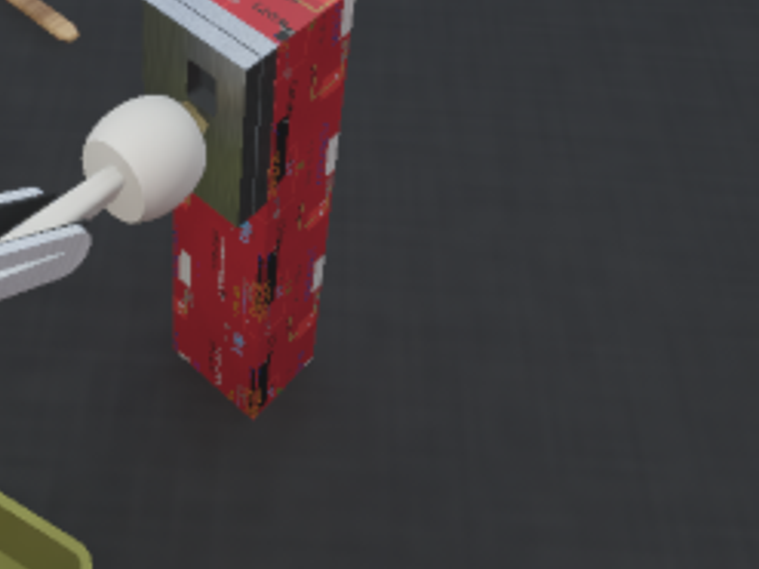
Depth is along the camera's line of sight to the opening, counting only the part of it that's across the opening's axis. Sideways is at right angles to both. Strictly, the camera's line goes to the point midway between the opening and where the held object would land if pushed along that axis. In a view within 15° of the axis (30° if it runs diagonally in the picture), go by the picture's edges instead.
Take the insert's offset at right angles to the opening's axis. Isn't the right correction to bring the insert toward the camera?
Yes

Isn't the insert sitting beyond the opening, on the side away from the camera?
Yes

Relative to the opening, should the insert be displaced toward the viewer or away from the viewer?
Toward the viewer

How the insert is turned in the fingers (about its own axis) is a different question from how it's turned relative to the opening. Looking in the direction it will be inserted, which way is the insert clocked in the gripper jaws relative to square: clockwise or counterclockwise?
Clockwise

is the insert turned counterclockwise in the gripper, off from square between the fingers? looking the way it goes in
no

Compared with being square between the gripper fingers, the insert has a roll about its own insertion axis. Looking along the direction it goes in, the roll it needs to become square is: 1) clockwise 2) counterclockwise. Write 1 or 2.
2

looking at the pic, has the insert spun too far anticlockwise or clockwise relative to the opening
clockwise

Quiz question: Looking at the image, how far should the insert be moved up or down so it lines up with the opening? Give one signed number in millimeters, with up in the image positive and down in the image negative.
+5.0 mm
